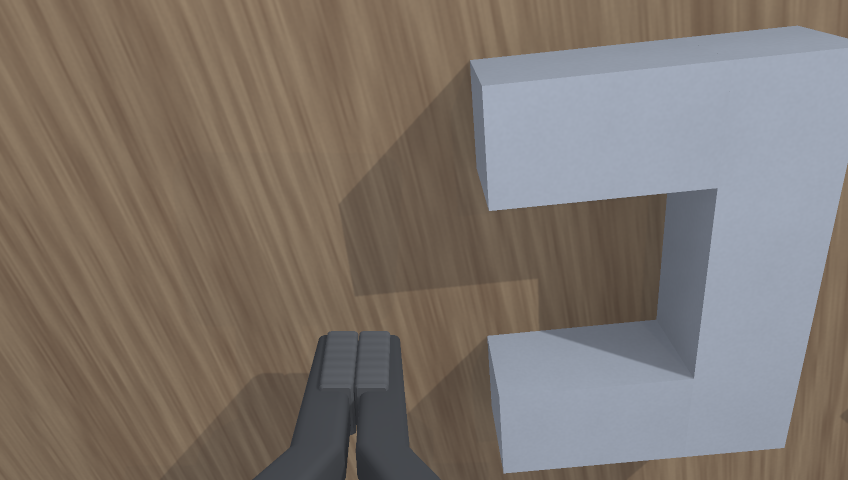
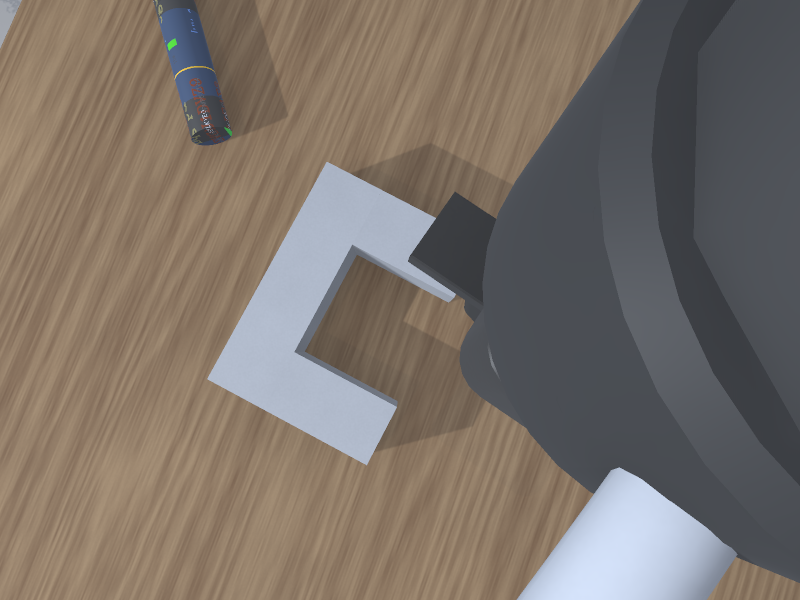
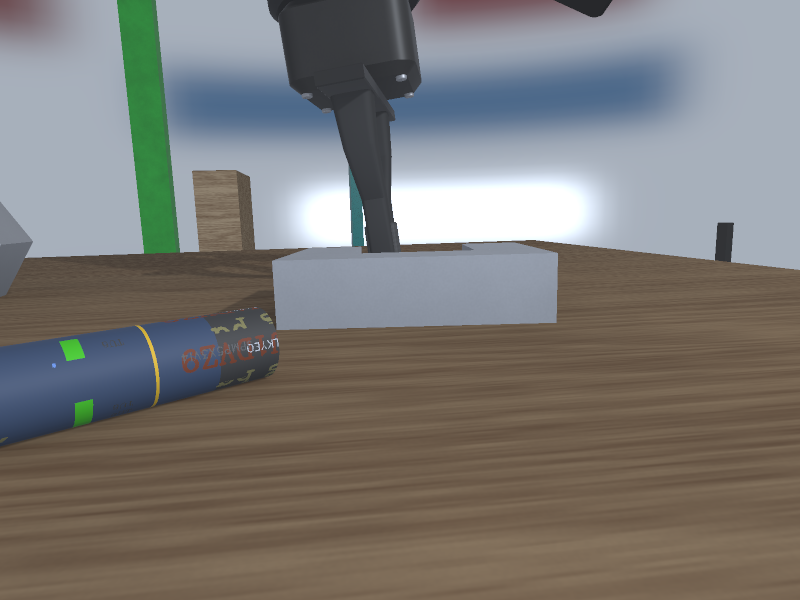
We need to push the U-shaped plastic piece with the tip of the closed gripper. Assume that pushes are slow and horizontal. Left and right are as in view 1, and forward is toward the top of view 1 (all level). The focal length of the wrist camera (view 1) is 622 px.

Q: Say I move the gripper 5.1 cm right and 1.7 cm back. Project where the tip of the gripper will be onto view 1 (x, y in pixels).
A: [580, 409]

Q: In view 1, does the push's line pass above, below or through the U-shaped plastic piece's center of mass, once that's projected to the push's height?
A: Below it

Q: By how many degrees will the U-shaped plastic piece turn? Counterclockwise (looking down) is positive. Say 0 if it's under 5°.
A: 24
